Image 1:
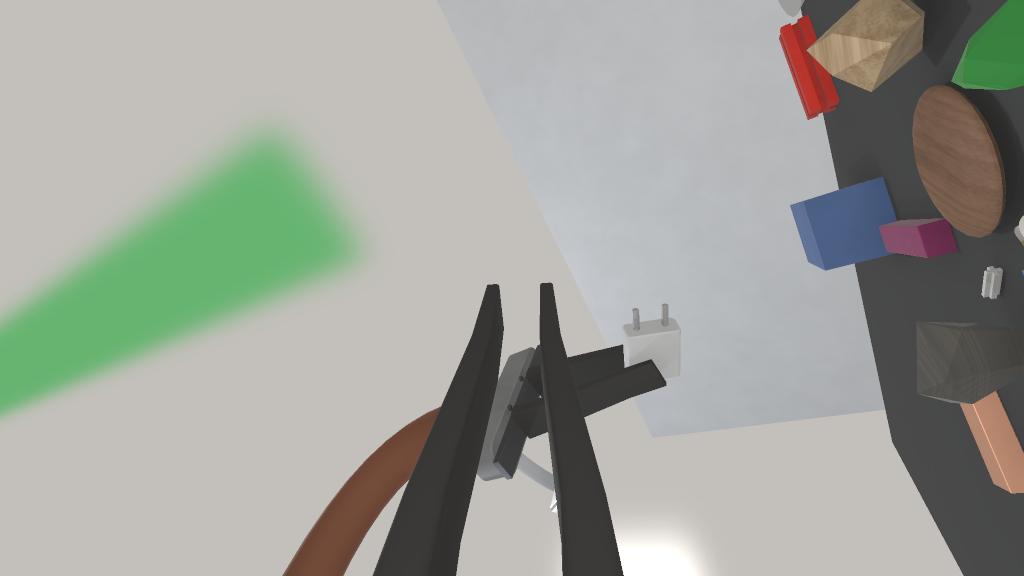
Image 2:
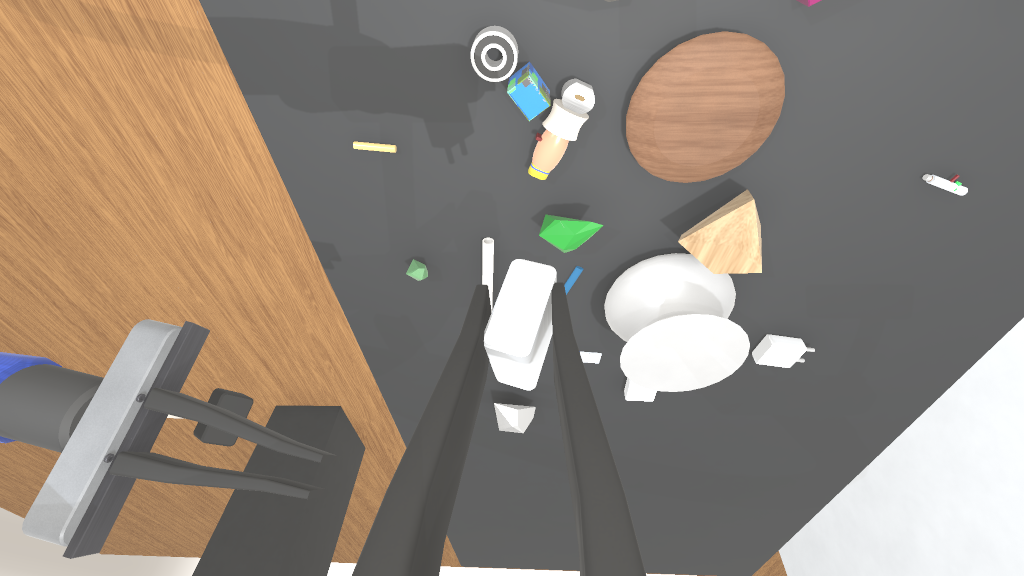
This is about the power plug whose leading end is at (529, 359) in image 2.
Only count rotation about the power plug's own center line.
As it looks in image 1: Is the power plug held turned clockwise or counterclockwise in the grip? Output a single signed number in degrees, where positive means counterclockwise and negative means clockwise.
17
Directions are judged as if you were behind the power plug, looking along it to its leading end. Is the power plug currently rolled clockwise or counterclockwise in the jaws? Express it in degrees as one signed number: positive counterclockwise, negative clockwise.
-17
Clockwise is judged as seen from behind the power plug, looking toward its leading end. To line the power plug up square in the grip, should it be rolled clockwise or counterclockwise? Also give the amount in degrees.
Counterclockwise, 17 degrees
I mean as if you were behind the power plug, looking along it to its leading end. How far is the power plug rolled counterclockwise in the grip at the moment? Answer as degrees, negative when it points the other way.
-17
